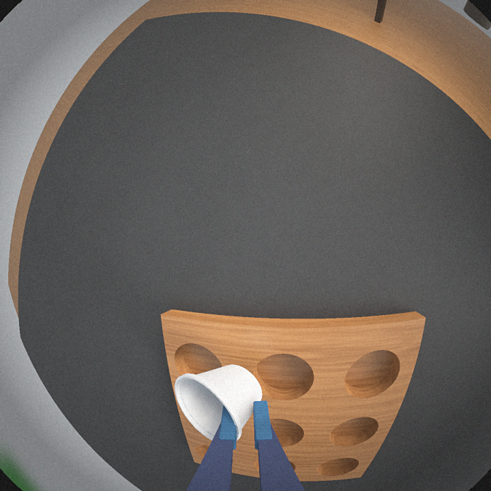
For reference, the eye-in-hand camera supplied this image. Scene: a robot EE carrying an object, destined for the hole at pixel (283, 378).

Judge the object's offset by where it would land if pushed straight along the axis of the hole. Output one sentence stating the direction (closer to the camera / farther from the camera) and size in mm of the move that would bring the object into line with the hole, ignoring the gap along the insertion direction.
Move it 4.4 mm closer to the camera.
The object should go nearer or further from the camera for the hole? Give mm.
Nearer, 4.4 mm.
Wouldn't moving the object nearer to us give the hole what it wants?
Yes
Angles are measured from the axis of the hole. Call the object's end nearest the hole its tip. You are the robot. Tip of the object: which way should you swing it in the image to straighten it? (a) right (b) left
b
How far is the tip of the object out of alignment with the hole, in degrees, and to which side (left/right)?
20 degrees, right
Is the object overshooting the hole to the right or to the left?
left
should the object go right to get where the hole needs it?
yes
